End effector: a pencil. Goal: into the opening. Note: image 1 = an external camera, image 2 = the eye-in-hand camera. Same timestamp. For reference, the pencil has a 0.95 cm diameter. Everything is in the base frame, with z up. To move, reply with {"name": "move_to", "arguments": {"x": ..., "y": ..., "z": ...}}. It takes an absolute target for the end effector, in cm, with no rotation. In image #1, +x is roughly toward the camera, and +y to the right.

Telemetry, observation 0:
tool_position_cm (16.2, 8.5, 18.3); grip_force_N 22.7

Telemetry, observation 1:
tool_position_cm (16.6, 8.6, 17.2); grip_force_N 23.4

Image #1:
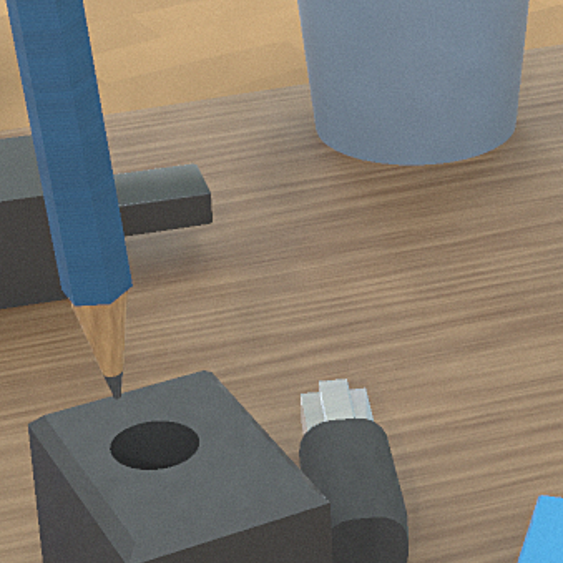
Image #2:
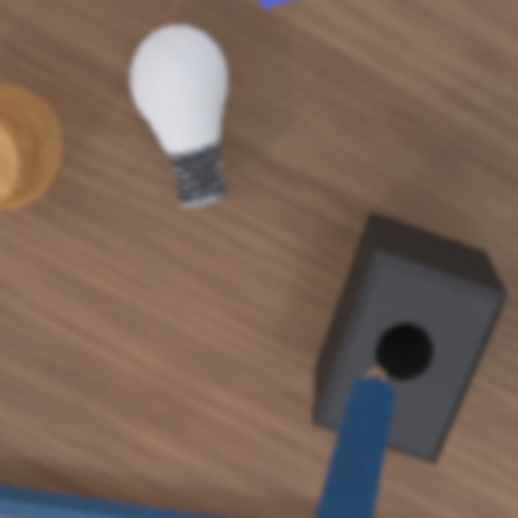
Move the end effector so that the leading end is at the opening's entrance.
{"name": "move_to", "arguments": {"x": 16.2, "y": 9.1, "z": 16.2}}
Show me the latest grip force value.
23.4 N
